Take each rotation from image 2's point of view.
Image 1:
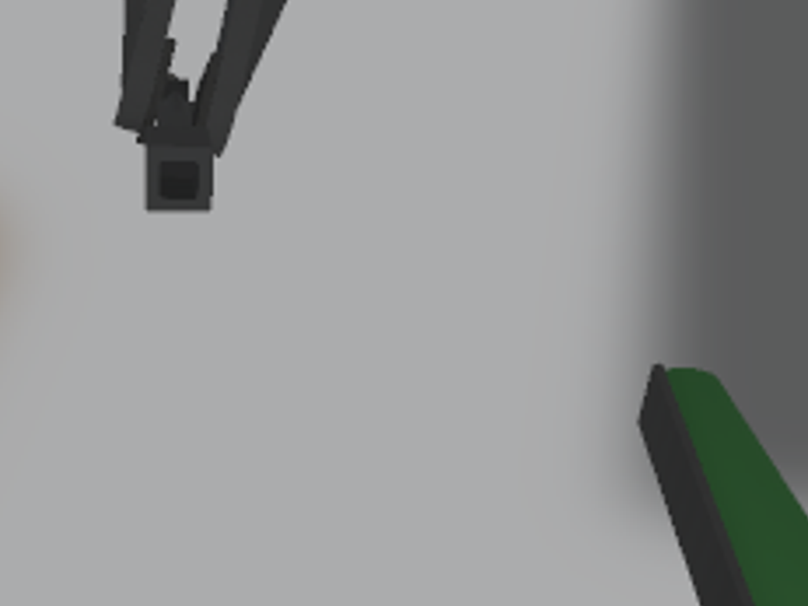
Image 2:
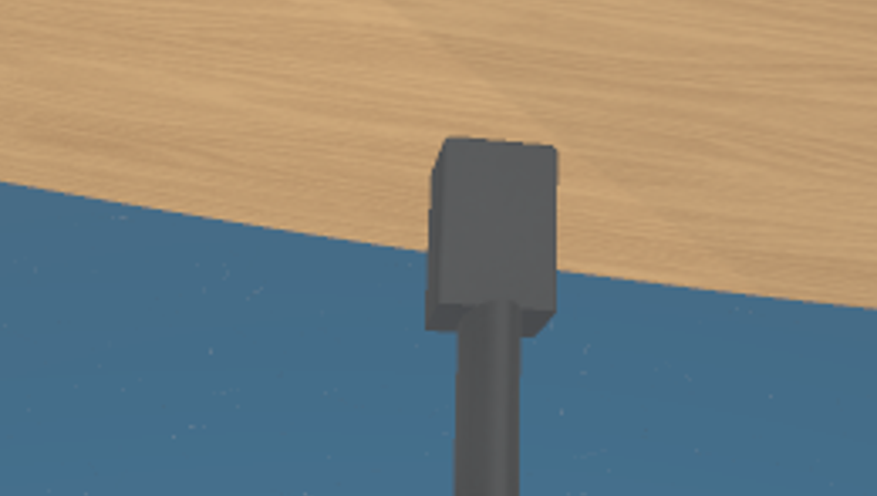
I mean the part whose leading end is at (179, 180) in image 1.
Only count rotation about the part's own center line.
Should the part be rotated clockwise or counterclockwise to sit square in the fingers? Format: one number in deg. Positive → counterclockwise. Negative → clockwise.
+16

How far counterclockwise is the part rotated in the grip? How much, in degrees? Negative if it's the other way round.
-16

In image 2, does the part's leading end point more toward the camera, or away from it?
away
